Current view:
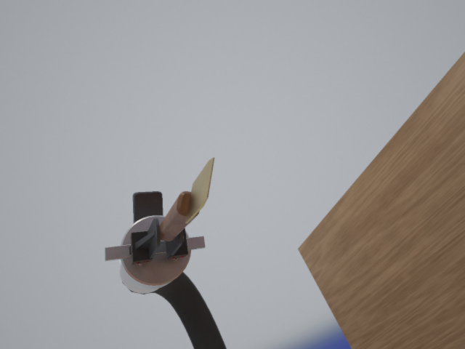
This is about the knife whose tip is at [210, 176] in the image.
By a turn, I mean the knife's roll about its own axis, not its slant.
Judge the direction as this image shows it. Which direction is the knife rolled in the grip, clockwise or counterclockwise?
Clockwise
